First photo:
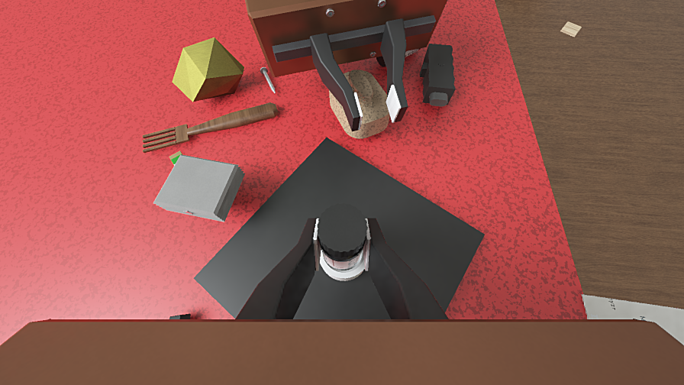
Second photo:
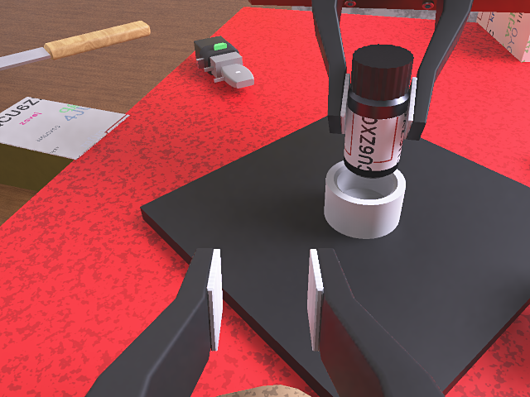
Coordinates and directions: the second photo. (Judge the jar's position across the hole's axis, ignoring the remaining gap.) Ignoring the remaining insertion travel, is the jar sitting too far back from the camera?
Yes.
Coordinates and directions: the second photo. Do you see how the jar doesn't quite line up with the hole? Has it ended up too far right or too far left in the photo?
It's ended up too far right.
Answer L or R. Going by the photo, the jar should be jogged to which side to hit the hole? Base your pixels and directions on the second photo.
L
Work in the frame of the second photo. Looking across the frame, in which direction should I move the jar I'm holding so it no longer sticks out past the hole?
To the left.
